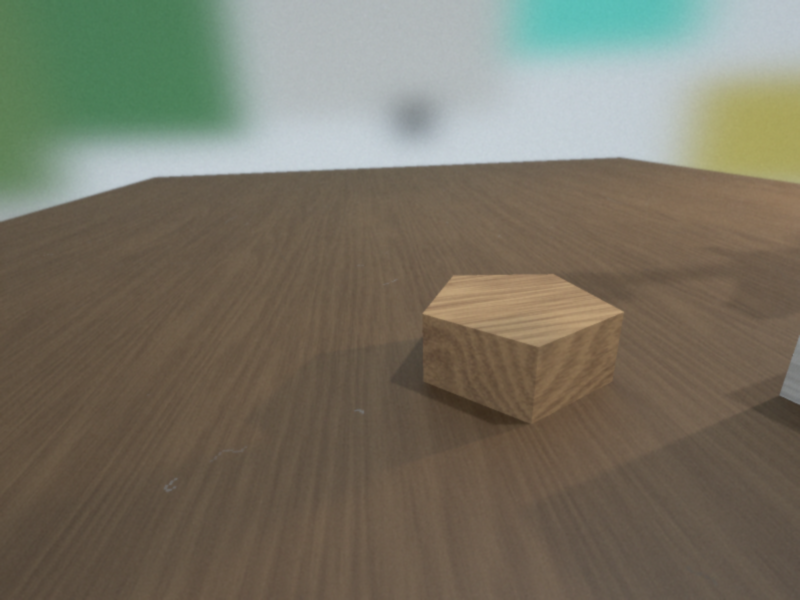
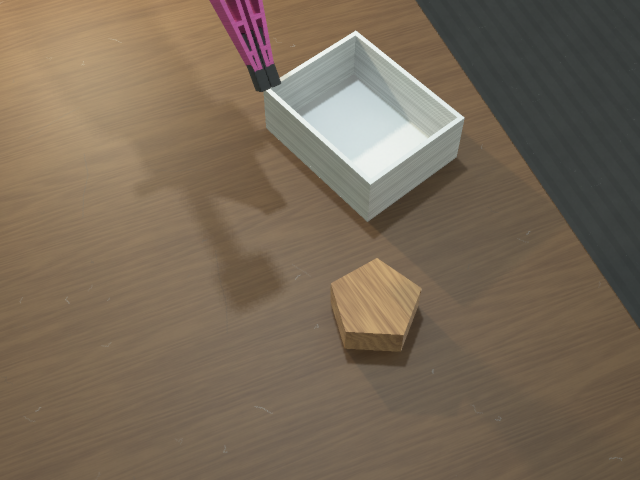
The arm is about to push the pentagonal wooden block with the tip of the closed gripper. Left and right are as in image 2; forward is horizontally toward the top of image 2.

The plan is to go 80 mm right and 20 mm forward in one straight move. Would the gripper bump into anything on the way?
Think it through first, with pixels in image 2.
Path of the gripper's tip: (268, 87) to (376, 67)
Height above the table: 104 mm to 104 mm
Nothing is in the way.
Answer: No
